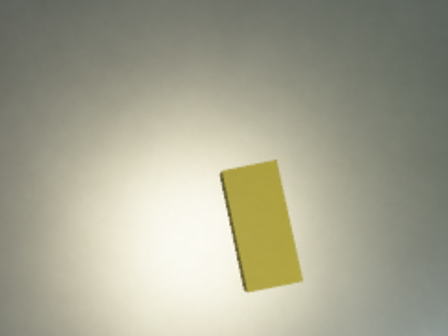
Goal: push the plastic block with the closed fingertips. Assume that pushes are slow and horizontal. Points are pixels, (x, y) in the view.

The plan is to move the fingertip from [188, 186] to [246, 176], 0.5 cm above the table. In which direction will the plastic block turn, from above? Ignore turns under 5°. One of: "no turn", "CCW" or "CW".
CW
